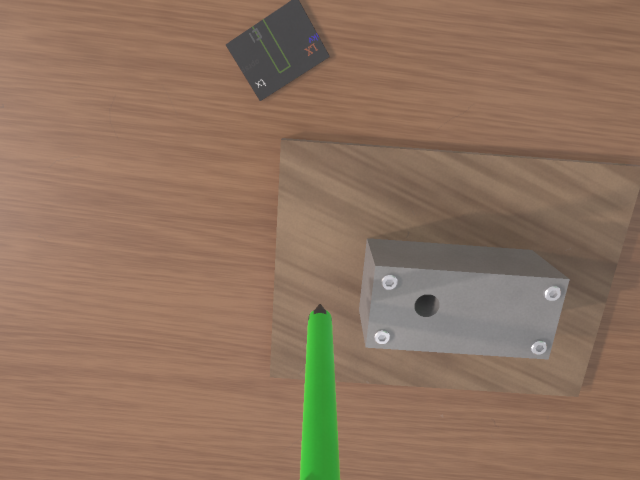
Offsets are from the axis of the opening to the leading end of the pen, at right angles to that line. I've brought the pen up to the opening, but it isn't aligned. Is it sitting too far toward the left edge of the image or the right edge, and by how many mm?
The left edge, 37.7 mm
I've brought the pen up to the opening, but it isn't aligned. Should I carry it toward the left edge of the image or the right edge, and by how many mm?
The right edge, 37.7 mm
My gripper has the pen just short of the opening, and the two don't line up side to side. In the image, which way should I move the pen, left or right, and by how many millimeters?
Right, 37.7 mm
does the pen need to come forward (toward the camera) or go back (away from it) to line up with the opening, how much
back, 10.7 mm
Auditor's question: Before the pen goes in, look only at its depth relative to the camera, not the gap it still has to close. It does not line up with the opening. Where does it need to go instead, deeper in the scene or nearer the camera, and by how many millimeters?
Deeper in the scene, 10.7 mm
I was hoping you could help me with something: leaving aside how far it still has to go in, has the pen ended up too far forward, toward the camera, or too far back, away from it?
forward
